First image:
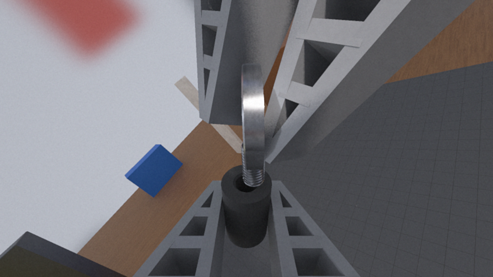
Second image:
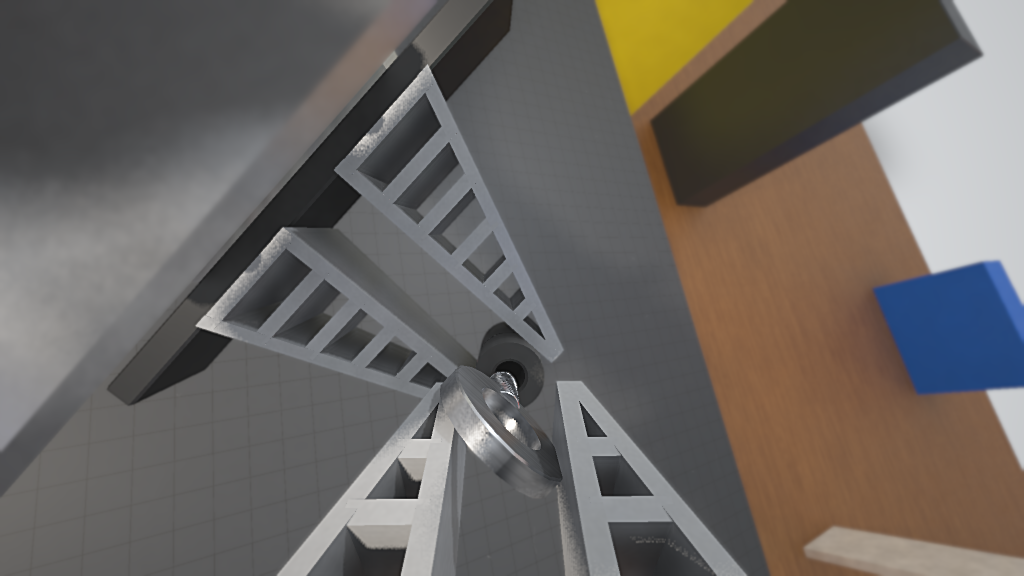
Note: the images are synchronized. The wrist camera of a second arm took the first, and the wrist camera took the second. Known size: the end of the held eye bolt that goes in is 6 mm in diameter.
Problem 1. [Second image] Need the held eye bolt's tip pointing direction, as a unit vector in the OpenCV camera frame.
[-0.04, -0.08, 1.00]
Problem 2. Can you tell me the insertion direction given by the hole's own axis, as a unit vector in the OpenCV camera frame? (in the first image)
[0.00, 0.81, 0.58]
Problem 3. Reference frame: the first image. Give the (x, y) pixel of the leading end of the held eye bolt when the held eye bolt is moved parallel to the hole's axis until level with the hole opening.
(253, 182)
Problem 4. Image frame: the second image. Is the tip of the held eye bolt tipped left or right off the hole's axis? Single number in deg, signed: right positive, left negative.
-1.3
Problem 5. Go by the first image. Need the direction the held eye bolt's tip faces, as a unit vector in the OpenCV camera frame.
[0.04, 0.81, 0.58]
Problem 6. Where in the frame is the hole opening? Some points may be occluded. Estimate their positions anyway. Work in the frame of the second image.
(509, 377)
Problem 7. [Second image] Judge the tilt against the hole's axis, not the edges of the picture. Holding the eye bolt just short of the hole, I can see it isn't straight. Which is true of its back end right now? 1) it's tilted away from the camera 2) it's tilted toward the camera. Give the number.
2
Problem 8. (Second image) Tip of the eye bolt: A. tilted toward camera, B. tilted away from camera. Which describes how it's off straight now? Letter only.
B
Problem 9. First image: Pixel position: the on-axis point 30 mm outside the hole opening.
(246, 76)
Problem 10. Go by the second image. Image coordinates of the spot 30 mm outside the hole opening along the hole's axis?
(511, 452)
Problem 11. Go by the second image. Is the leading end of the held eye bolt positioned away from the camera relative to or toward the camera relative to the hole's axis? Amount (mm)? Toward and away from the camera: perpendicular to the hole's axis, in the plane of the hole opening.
Away, 1.3 mm
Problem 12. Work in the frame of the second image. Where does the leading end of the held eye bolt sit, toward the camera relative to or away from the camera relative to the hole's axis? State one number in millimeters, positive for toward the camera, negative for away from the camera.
-1.3
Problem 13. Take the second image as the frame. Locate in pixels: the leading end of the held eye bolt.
(501, 385)
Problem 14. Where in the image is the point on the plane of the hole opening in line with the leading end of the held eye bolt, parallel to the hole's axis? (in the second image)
(501, 383)
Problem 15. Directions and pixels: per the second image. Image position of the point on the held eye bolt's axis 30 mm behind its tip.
(504, 460)
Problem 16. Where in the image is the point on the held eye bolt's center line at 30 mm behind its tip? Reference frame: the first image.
(251, 69)
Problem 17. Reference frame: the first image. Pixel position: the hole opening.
(246, 182)
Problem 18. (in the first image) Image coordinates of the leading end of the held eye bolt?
(253, 179)
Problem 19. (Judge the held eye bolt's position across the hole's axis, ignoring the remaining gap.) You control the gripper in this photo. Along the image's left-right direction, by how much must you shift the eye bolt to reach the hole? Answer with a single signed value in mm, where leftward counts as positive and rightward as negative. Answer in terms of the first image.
+2.0 mm
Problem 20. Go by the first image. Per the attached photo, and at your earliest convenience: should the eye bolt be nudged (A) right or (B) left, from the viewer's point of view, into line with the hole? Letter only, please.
B
